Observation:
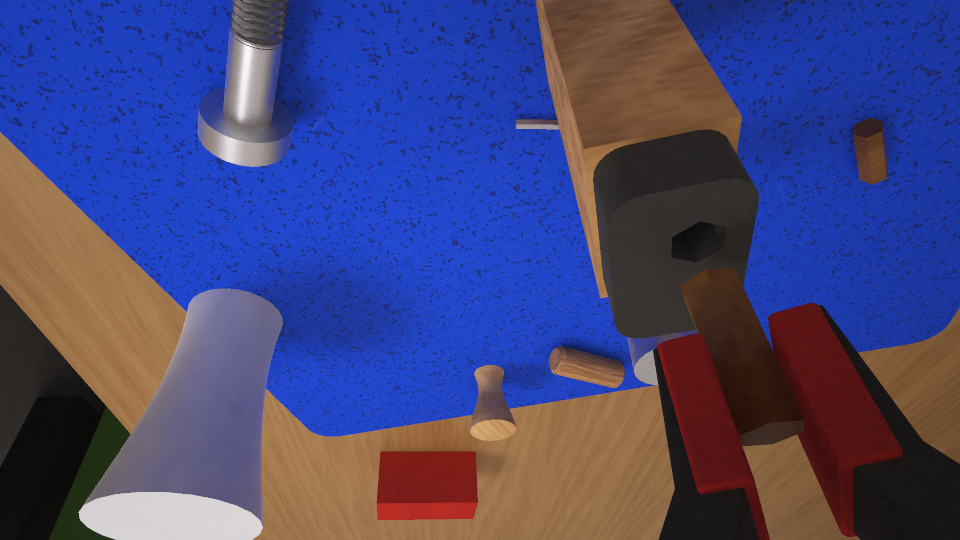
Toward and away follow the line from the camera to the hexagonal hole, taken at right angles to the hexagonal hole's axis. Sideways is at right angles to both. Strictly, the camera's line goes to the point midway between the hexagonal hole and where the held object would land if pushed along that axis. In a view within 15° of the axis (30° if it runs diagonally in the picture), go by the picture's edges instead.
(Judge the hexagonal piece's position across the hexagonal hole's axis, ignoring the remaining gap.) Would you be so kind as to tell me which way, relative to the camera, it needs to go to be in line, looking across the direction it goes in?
Toward the camera

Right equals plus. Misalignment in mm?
-1.2 mm

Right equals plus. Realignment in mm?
1.2 mm

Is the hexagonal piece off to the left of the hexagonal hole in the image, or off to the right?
It's off to the left.

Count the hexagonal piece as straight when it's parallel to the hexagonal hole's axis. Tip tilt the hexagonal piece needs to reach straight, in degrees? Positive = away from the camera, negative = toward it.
+5.8°

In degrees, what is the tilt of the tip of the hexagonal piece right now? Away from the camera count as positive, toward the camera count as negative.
-5.8°

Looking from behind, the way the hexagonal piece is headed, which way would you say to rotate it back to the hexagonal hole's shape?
Clockwise.
